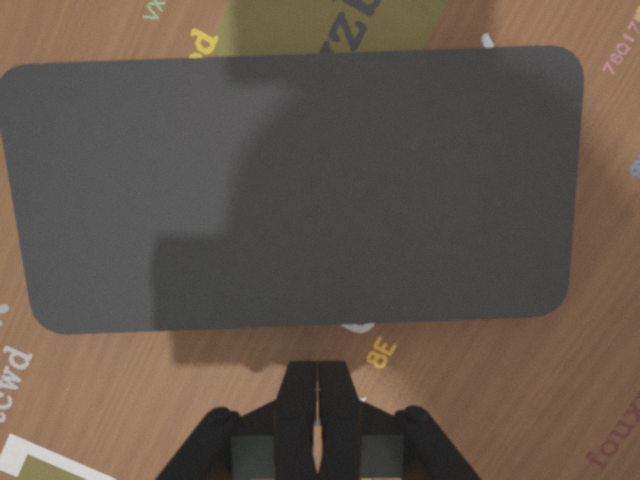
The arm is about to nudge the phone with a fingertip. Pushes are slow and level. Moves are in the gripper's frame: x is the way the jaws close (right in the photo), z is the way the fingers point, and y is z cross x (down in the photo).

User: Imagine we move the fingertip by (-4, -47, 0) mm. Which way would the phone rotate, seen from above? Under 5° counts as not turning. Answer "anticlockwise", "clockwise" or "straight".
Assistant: straight
